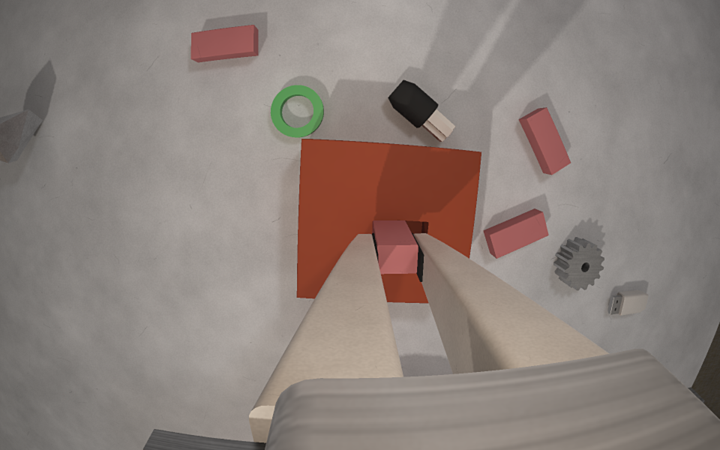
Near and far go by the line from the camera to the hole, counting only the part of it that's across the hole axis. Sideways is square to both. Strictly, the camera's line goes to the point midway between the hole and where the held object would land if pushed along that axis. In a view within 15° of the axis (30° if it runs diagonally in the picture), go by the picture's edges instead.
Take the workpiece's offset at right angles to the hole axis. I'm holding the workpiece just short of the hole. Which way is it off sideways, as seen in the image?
Left.

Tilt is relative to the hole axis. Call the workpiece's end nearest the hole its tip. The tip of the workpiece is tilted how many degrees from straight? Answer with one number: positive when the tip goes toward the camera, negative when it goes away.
+2°

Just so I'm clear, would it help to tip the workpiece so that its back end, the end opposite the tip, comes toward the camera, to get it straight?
Yes

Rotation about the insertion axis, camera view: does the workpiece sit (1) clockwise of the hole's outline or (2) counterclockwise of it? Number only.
2

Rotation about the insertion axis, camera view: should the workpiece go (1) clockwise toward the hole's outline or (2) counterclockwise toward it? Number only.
1

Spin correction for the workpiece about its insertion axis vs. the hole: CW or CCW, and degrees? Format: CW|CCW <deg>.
CW 4

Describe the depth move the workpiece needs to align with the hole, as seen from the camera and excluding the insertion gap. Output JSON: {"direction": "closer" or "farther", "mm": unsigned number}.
{"direction": "farther", "mm": 6.4}

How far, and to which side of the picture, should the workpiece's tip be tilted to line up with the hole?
2° to the left
